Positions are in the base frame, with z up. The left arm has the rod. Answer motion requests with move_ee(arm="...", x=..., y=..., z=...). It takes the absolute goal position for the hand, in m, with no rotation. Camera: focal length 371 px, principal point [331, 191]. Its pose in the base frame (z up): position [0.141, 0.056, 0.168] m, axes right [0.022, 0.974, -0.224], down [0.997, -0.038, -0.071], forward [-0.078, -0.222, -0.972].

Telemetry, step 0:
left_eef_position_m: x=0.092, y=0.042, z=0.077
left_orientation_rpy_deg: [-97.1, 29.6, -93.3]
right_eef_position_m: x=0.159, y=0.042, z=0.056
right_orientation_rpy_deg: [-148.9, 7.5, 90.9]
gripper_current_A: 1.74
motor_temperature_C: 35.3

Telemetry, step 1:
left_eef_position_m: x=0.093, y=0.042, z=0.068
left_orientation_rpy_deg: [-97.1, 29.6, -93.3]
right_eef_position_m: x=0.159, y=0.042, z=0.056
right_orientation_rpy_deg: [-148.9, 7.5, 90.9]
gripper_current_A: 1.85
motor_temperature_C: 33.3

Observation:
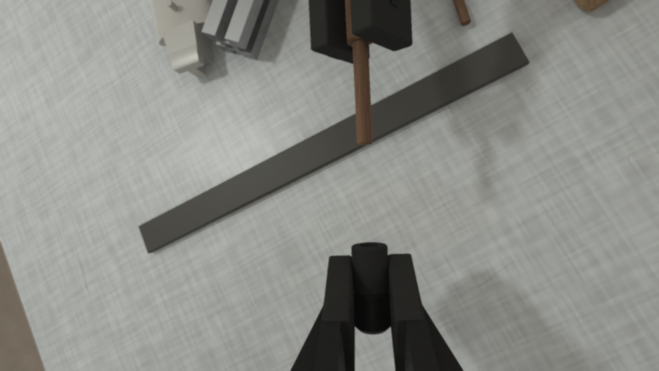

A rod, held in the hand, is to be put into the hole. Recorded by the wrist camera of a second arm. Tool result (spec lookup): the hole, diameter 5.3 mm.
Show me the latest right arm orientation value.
[-148.9, 7.5, 90.9]
